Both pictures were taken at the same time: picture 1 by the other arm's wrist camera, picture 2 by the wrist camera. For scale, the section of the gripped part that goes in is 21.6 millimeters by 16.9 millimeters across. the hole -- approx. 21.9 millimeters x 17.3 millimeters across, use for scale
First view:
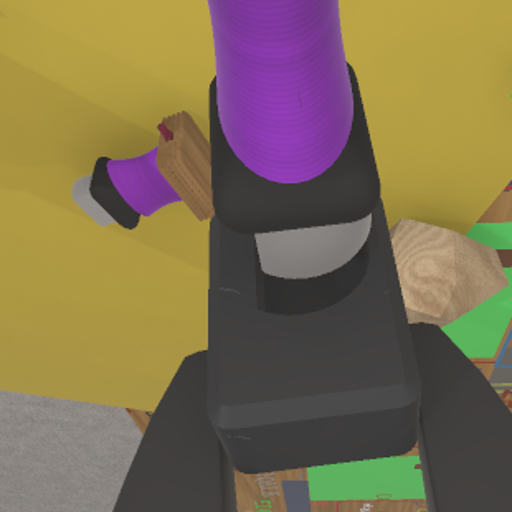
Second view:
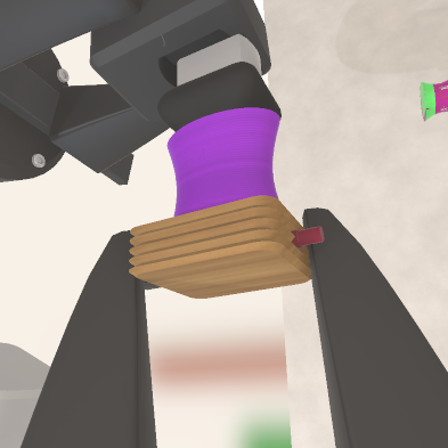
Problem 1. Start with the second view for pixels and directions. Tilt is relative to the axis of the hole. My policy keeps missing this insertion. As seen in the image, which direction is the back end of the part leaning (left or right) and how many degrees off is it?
Left, 3 degrees
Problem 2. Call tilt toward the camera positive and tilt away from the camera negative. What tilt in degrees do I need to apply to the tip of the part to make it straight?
-4°
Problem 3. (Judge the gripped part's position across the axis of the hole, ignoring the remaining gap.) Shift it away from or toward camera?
Away
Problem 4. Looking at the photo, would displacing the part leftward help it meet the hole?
Yes
